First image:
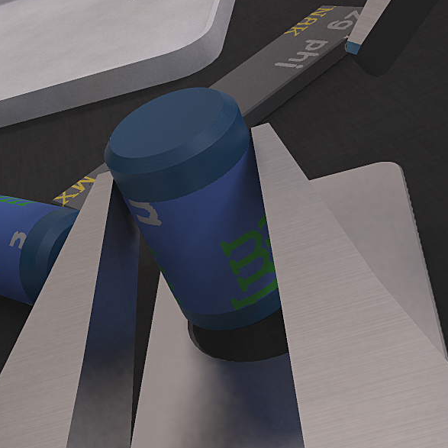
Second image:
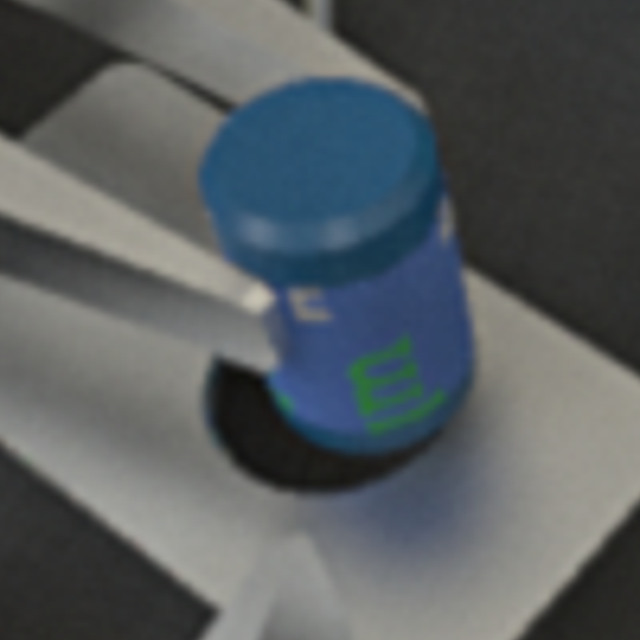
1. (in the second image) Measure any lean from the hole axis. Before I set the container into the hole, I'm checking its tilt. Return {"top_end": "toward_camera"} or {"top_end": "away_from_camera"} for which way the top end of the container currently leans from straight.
{"top_end": "away_from_camera"}
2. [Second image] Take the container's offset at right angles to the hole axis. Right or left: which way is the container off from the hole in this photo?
It's off to the right.
